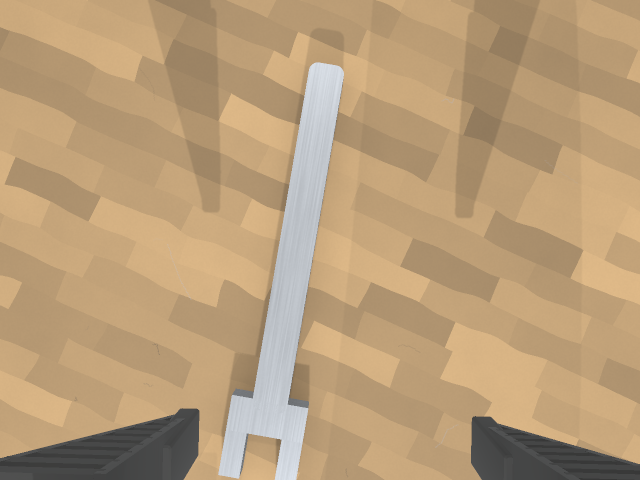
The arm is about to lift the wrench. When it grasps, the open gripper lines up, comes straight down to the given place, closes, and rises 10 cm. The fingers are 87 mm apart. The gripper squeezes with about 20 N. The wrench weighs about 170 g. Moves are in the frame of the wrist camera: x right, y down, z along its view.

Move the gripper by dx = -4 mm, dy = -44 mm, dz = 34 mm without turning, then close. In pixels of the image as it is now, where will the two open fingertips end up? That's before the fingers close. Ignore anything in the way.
[211, 286] and [434, 291]

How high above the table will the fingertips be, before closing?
8 mm

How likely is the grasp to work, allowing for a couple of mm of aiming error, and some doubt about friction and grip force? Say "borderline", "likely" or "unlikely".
borderline
